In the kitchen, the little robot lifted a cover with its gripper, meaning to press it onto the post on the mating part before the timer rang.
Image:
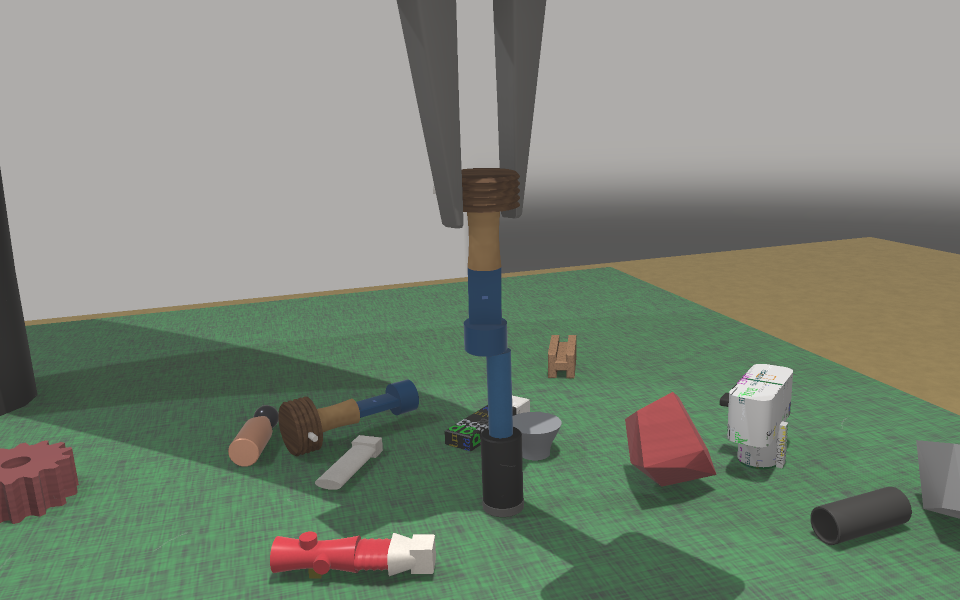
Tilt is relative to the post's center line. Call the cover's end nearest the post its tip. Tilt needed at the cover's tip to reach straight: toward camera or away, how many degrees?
Toward, 4°
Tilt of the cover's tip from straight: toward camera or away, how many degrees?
Away, 4°
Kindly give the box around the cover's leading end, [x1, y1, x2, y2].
[464, 340, 507, 356]
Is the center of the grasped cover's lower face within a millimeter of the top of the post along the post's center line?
yes
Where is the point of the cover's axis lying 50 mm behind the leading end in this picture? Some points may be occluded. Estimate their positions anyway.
(483, 234)
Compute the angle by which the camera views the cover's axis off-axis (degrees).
68°
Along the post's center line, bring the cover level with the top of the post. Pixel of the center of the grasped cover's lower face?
(485, 350)
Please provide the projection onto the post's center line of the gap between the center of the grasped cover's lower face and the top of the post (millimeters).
0.8 mm
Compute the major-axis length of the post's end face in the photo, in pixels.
25 px
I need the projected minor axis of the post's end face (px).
8 px
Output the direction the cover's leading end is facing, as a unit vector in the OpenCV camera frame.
[0.02, 0.95, 0.31]
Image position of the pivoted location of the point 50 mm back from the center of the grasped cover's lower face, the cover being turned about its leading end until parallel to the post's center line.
(481, 233)
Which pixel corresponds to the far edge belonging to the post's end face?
(498, 346)
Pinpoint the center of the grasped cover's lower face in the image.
(485, 348)
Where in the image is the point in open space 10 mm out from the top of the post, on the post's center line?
(497, 328)
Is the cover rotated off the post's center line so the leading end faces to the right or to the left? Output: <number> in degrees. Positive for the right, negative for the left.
-1
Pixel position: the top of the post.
(498, 350)
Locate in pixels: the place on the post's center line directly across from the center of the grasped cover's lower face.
(498, 348)
